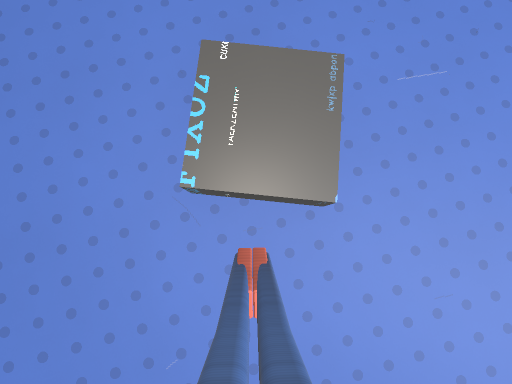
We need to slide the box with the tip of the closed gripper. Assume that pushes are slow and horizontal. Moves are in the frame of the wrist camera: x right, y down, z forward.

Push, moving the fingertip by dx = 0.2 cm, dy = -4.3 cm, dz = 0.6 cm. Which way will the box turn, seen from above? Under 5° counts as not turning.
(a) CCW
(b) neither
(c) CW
b

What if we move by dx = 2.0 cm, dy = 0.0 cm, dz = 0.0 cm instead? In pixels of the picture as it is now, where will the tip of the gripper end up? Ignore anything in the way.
(297, 258)
